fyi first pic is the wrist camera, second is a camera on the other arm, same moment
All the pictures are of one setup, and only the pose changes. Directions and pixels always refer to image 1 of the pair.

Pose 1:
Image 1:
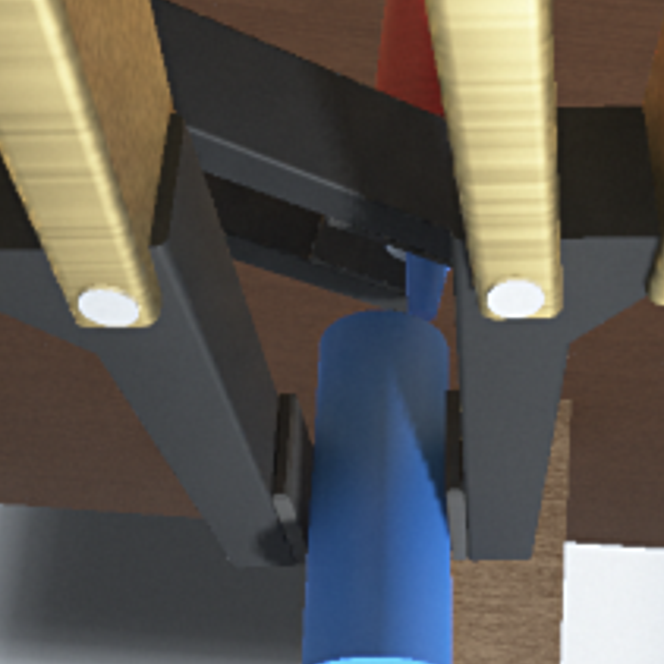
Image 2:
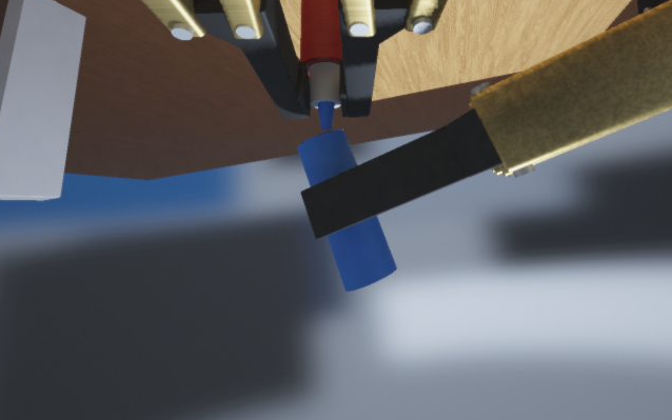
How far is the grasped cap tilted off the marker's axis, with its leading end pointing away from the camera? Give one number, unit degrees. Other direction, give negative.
18
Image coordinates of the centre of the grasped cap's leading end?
(384, 348)

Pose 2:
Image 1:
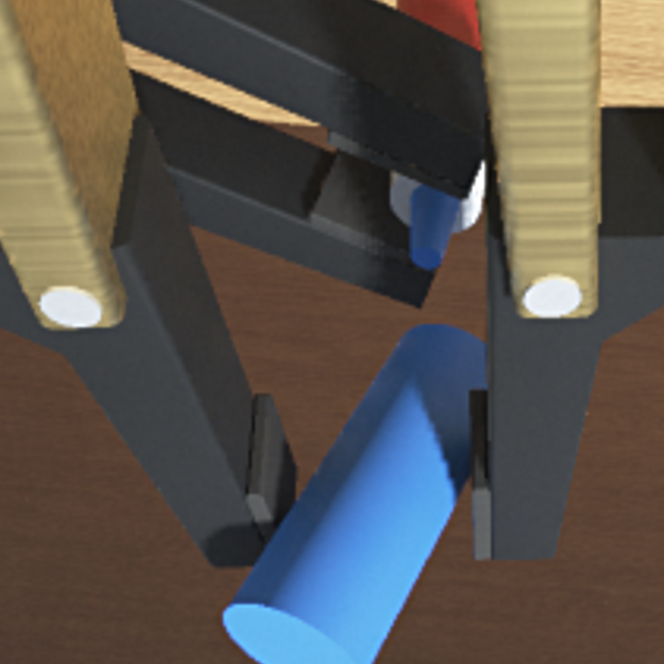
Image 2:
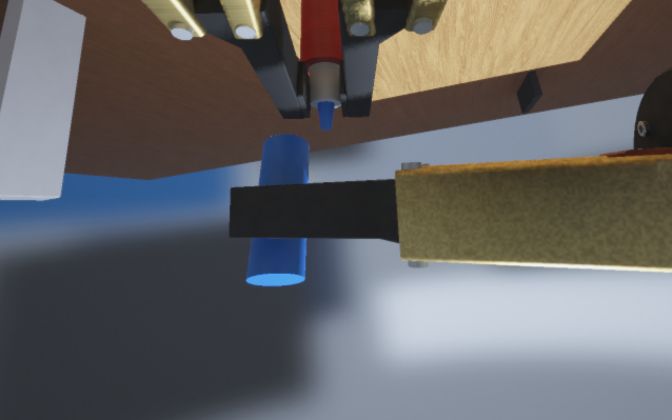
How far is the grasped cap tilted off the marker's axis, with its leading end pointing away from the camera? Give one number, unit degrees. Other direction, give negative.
5
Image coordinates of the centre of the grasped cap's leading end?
(455, 371)

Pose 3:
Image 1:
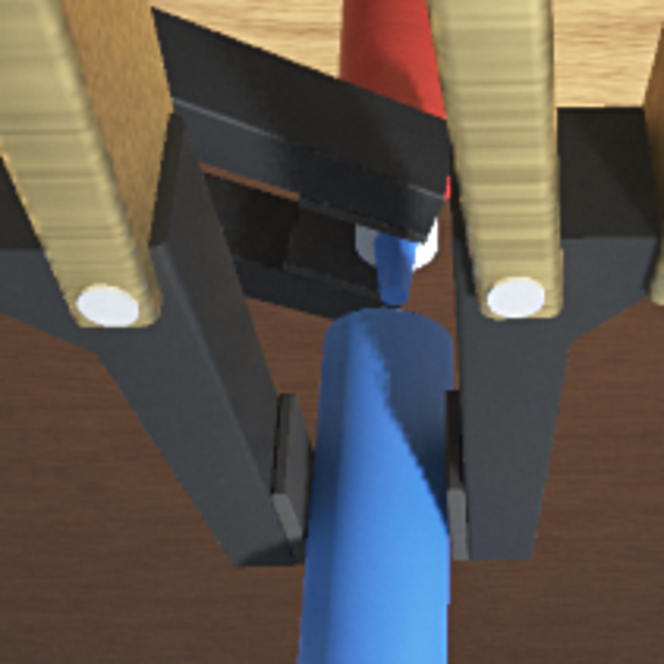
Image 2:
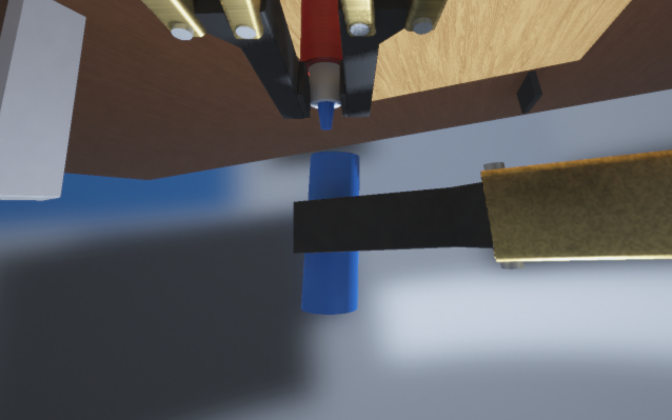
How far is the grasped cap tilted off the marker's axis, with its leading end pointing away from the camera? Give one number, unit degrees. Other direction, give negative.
-3
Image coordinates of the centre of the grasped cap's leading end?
(389, 343)
